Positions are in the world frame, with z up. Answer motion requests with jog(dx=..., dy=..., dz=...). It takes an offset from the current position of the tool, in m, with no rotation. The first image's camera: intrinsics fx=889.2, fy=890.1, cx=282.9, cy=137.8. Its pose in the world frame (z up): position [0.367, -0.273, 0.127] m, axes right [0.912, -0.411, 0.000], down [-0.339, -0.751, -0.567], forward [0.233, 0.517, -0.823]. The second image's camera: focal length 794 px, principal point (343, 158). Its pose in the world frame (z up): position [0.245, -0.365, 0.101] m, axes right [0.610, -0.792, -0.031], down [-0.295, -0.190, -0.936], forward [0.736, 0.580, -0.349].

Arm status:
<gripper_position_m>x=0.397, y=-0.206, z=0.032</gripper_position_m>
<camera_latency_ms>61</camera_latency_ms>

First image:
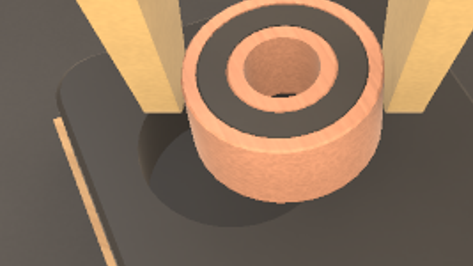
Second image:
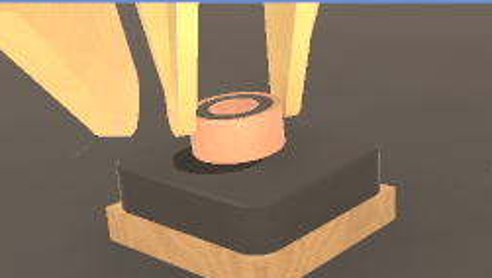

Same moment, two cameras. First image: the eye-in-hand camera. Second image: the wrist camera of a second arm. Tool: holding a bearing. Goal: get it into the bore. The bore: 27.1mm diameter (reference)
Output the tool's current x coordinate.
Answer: 0.397
